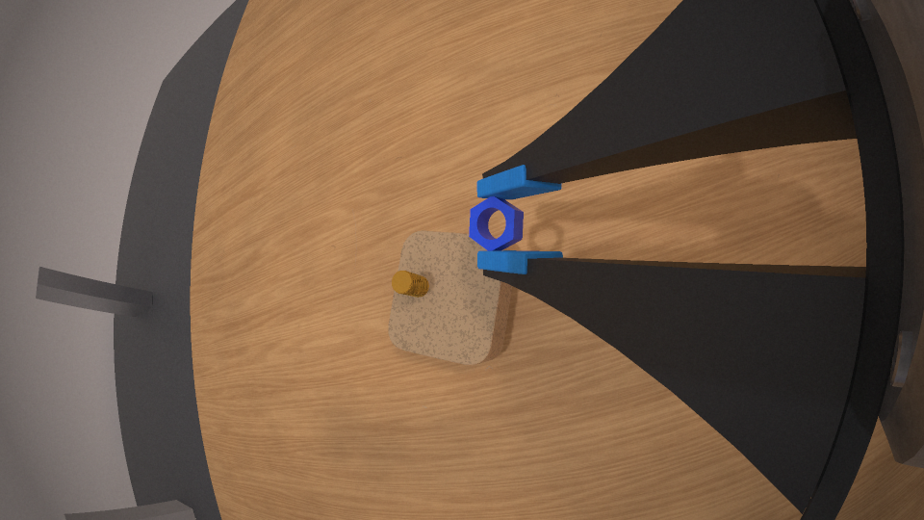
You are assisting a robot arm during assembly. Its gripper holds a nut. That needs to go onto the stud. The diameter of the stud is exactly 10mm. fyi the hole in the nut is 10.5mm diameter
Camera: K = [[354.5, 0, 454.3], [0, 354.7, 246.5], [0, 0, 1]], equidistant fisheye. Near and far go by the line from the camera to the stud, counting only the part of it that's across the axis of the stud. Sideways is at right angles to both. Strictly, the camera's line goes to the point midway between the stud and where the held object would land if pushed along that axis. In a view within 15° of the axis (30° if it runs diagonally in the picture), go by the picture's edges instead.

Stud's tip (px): [400, 281]
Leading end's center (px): [501, 224]
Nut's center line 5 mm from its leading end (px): [495, 224]
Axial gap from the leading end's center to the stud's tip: 10.0 mm
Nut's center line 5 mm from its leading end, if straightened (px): [497, 220]
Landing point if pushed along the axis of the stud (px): [508, 232]
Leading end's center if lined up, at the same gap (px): [387, 278]

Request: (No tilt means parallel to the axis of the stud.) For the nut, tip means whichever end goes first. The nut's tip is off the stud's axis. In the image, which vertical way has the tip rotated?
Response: Up

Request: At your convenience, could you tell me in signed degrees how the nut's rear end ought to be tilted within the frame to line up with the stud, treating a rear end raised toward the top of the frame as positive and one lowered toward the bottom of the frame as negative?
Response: +15°

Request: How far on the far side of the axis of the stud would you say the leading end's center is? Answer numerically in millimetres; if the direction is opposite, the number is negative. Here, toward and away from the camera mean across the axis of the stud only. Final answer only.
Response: -32.6
